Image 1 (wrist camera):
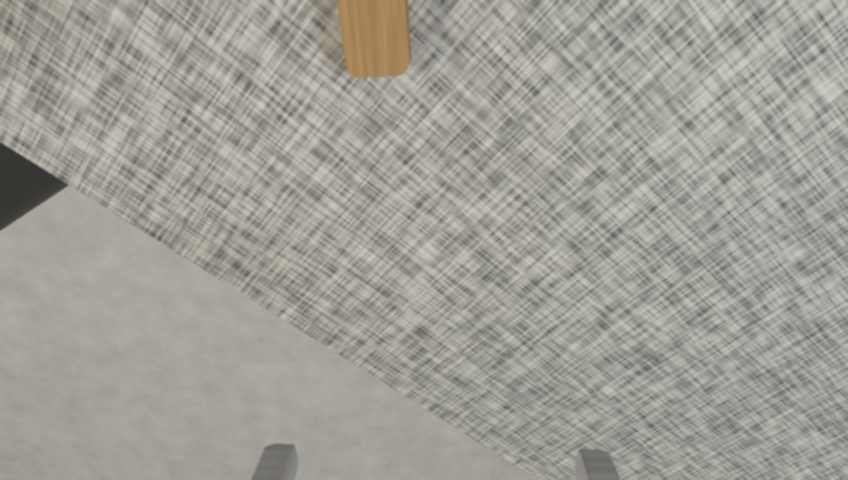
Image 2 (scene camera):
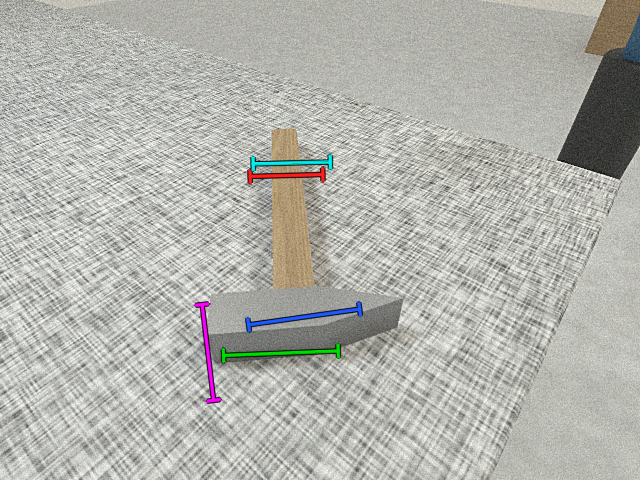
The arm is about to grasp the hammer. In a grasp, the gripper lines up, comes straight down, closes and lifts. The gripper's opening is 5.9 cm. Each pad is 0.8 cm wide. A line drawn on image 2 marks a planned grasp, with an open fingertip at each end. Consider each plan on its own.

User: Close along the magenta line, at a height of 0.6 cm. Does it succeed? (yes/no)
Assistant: no

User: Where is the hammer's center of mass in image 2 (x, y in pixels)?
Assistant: (289, 303)

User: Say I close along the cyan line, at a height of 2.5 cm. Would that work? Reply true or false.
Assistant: false
